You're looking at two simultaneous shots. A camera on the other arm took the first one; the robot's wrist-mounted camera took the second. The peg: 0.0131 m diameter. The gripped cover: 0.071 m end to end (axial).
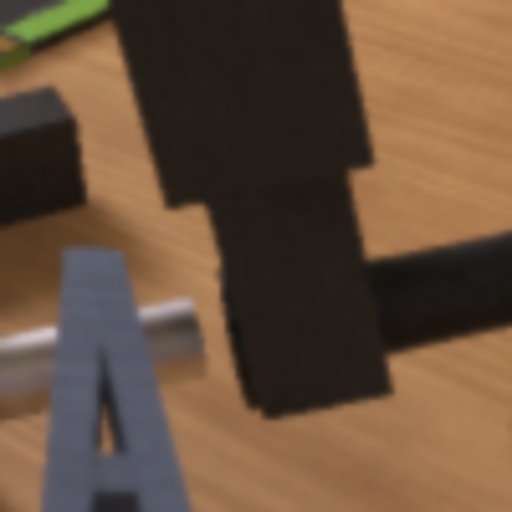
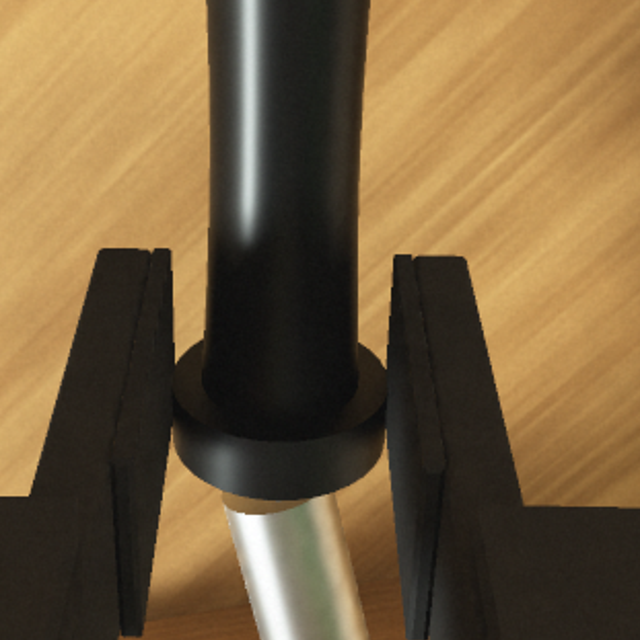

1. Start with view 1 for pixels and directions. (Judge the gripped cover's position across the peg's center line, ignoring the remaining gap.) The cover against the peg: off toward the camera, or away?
toward the camera

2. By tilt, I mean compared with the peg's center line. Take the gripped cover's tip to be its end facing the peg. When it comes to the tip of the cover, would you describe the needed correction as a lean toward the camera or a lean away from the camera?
Toward

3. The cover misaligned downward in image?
Yes

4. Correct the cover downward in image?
No

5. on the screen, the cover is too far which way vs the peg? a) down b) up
a
